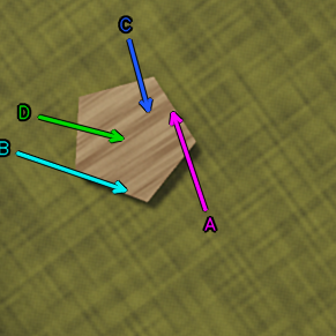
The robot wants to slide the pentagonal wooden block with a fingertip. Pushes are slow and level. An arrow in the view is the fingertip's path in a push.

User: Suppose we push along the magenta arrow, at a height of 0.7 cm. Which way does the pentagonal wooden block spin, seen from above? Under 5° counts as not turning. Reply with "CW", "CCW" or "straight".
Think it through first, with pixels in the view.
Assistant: The push goes from (205, 209) to (173, 113).
In the view, it goes mostly up.
The center of mass is at (130, 138).
The push's line passes right of the center of mass.
Pushing up, right of the center of mass, turns it counterclockwise.
Answer: CCW
